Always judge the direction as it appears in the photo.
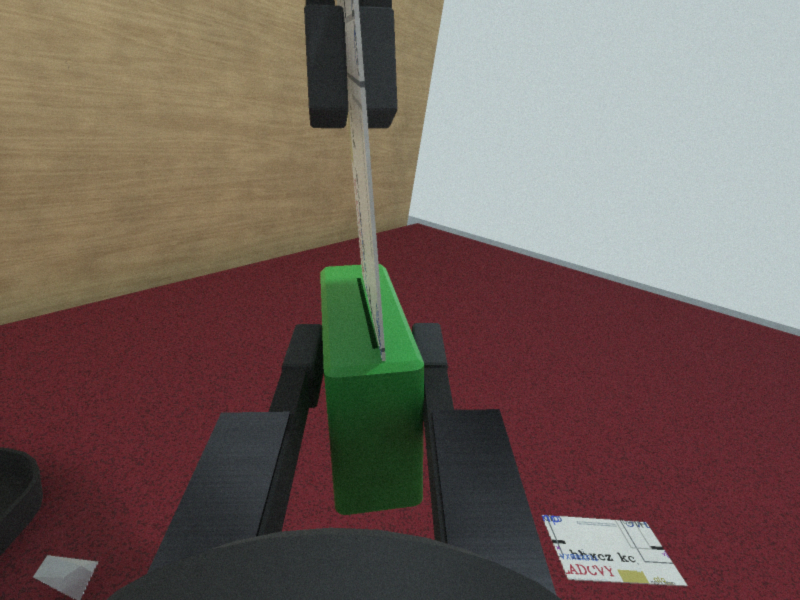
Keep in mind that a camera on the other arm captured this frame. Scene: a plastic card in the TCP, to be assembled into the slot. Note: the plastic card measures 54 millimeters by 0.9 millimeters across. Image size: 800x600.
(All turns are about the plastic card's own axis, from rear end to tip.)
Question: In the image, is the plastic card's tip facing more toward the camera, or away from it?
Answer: away
